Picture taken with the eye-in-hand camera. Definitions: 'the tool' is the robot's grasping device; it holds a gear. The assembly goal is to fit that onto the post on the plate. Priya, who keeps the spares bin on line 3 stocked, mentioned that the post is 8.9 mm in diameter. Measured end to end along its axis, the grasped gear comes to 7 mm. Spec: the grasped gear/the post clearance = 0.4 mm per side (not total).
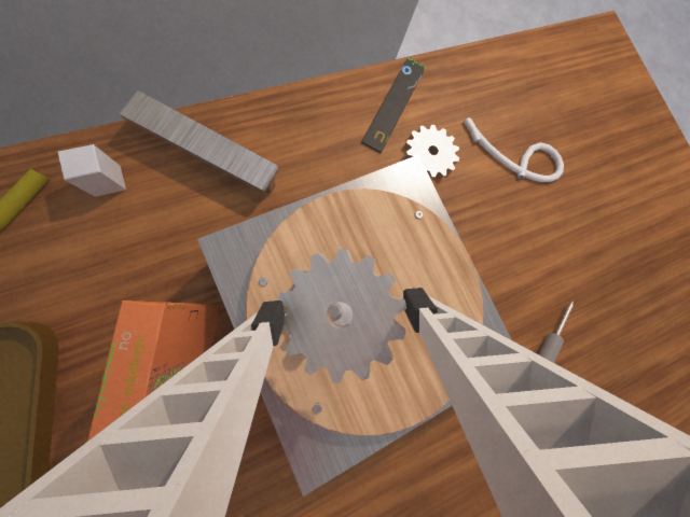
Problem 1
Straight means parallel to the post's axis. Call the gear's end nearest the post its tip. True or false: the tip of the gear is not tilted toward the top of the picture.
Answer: False

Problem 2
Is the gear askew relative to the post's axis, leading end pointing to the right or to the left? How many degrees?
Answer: Right, 18°

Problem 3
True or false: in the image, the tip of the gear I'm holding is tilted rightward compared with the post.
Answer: True
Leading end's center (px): (342, 312)
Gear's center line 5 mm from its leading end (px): (340, 314)
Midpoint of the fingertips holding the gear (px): (343, 305)
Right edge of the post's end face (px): (339, 311)
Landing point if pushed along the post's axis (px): (335, 311)
